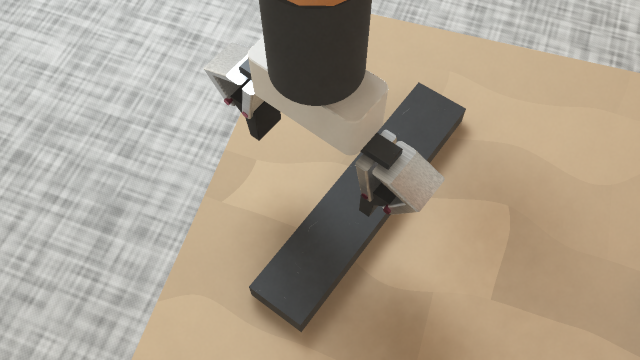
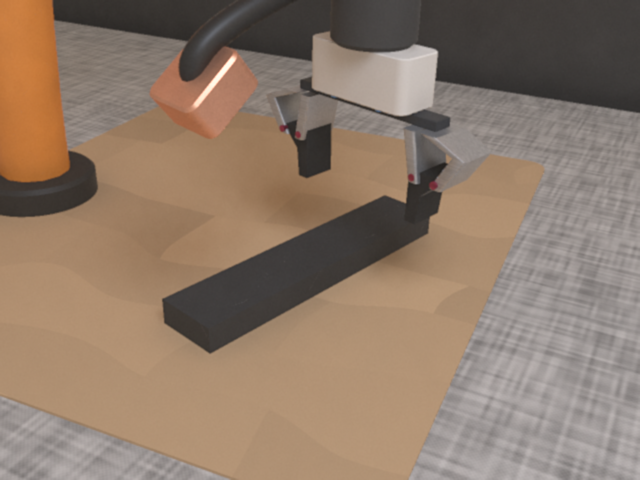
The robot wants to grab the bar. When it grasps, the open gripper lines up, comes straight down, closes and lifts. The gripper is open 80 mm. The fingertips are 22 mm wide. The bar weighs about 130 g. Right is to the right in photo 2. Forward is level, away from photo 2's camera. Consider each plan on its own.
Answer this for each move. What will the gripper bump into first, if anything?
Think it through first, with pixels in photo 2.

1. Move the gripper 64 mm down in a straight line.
Path of the gripper's tip: (365, 192) to (360, 281)
Height above the table: 60 mm to -4 mm
After 43 mm, a finger hits the bar at (300, 234).
Answer: The bar

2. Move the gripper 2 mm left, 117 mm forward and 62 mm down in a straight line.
Path of the gripper's tip: (365, 192) to (351, 202)
Height above the table: 60 mm to -3 mm
After 92 mm, a finger hits the bar at (414, 216).
Answer: The bar
